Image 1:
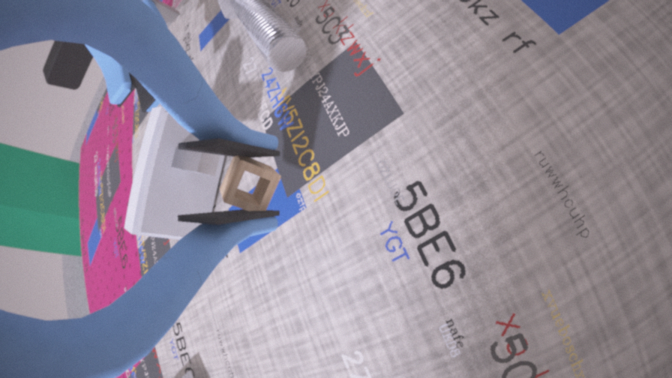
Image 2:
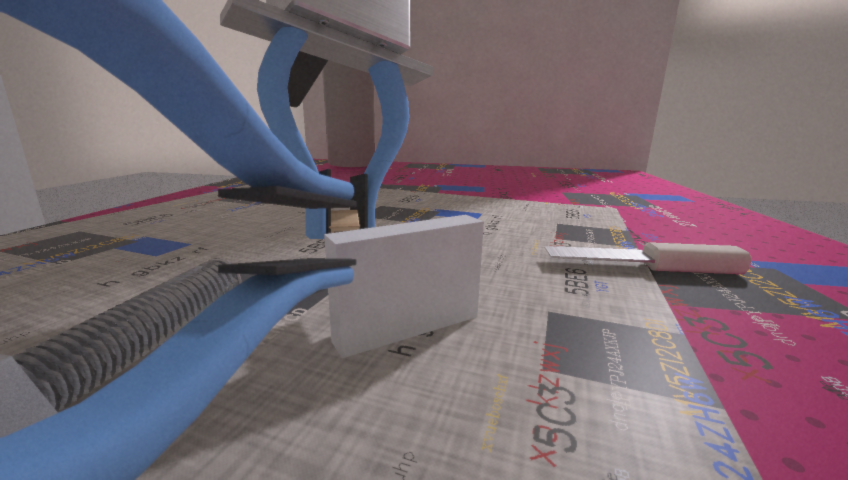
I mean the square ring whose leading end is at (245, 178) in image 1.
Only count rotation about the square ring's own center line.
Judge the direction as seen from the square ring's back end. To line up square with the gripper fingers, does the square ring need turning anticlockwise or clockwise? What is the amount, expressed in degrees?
20.2° anticlockwise
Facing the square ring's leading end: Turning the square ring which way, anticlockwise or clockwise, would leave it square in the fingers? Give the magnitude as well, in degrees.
20.2° clockwise
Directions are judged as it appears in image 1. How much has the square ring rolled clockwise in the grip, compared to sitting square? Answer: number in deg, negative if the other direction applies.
20.2
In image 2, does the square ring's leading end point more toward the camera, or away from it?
toward
